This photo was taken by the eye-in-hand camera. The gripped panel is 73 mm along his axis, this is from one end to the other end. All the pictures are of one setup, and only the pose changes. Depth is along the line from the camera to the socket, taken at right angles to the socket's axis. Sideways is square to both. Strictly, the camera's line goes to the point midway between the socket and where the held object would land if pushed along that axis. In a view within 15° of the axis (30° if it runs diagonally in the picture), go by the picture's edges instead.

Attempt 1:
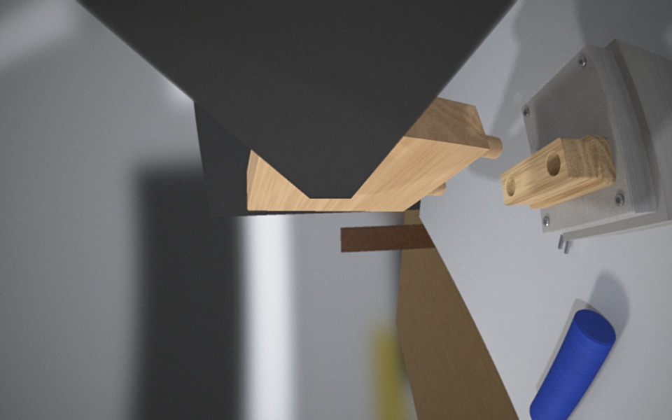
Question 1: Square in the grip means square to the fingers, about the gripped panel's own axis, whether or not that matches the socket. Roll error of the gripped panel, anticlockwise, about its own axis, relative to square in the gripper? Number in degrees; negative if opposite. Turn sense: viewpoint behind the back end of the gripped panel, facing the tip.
1
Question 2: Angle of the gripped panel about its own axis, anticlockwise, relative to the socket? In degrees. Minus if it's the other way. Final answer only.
9
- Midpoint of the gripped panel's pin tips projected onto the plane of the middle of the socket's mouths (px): (528, 169)

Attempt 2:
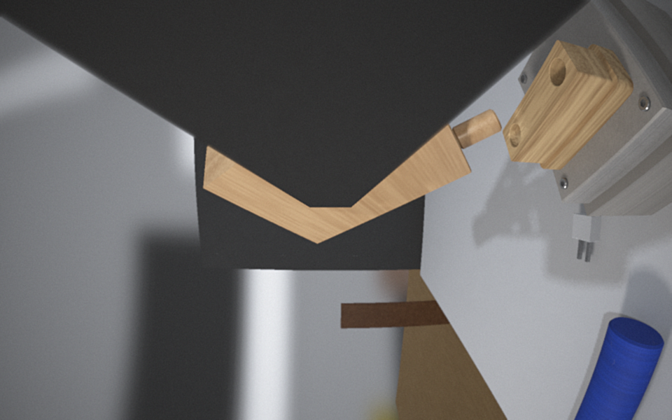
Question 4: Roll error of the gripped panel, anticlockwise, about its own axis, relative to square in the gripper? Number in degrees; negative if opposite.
5
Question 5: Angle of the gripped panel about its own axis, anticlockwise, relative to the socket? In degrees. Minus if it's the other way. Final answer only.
4
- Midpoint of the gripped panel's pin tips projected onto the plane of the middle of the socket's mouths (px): (562, 95)
